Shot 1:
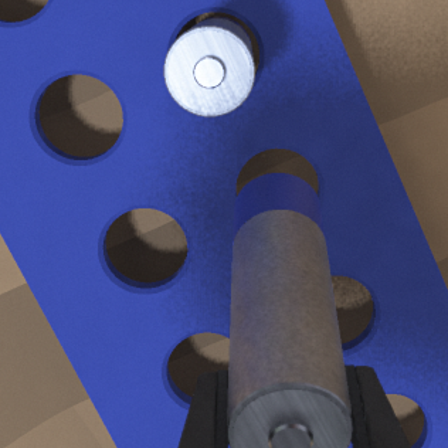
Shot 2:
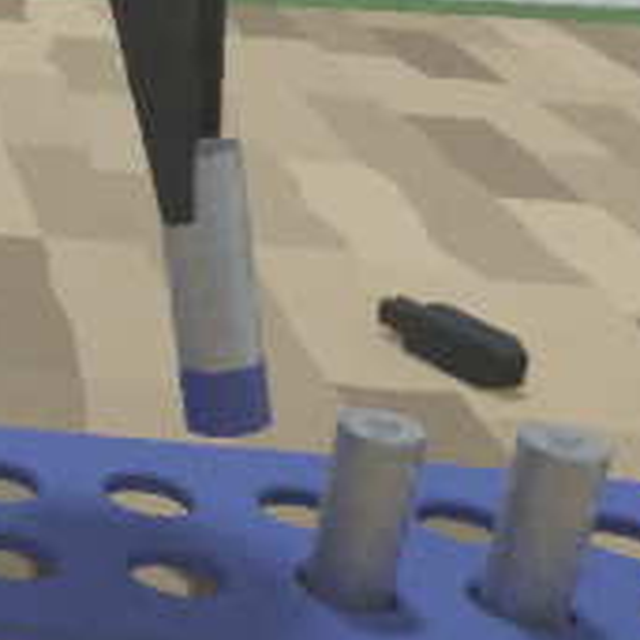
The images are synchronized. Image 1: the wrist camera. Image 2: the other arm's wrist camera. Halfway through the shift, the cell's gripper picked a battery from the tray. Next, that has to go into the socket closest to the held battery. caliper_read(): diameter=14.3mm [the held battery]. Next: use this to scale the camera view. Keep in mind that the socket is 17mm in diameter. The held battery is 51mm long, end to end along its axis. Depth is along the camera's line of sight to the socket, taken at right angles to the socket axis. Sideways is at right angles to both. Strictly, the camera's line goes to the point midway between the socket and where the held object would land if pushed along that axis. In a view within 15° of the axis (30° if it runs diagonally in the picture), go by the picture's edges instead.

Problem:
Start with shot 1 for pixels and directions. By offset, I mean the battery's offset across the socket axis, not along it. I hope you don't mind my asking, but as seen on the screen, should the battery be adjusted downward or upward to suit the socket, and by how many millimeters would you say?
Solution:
Downward, 4 mm
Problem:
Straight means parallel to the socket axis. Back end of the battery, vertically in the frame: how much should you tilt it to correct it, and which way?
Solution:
15°, up
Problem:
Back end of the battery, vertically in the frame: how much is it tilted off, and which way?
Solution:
15°, down
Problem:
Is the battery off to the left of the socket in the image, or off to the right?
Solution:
It's off to the left.
